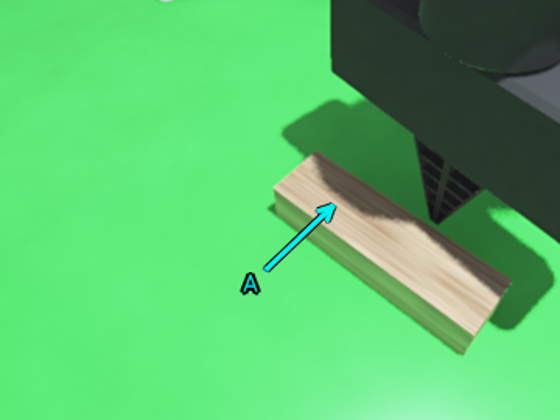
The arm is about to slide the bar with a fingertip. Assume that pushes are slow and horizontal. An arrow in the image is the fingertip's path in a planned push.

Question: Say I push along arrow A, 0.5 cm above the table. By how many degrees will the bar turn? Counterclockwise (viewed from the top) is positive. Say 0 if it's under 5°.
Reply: -23
